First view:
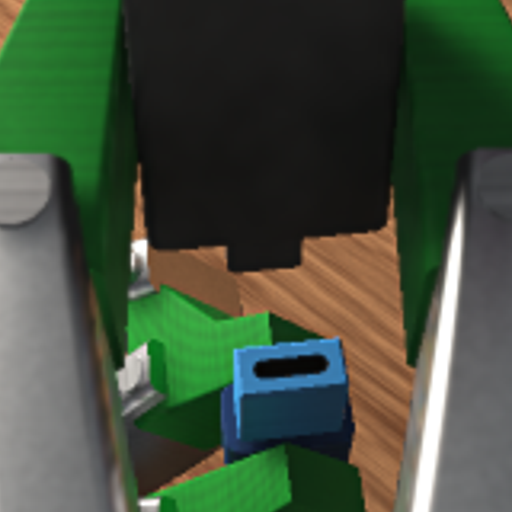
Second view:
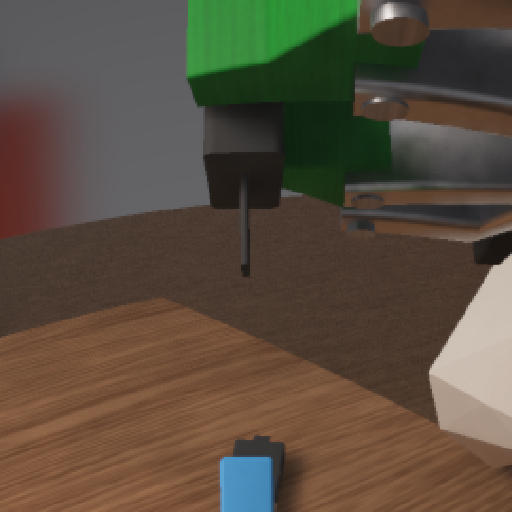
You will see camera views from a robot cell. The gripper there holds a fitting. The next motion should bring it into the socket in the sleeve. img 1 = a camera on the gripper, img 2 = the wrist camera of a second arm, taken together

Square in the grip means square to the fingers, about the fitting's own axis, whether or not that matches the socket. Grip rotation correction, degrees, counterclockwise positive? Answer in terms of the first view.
-6°
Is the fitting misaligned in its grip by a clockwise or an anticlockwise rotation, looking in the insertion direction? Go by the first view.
Anticlockwise
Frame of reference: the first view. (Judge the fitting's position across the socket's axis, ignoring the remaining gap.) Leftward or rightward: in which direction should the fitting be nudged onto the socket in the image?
Rightward
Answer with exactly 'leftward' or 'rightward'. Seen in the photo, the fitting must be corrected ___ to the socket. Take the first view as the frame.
rightward
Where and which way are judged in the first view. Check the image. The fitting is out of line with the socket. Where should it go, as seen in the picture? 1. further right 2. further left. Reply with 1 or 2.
1
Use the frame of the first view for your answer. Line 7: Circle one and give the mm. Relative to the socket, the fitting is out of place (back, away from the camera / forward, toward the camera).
Forward, toward the camera, 1 mm
